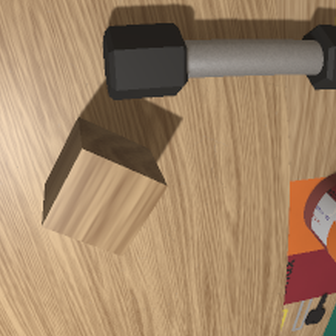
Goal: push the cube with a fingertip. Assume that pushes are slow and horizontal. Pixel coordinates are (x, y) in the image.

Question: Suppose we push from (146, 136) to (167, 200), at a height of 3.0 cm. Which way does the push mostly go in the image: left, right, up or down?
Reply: down

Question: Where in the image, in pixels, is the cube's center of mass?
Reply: (100, 184)

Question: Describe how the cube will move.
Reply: It slides, and turns clockwise by about 30° (seen from above).
